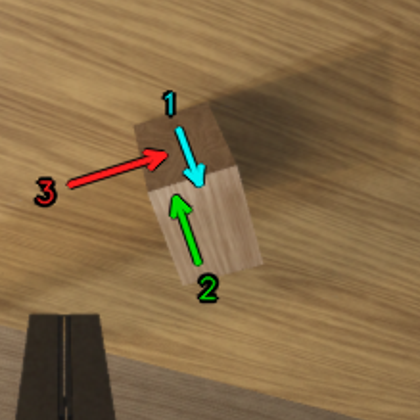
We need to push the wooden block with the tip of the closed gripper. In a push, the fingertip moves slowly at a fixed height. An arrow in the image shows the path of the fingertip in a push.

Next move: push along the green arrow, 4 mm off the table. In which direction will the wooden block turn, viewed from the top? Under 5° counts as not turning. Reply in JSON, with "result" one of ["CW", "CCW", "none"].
{"result": "CW"}
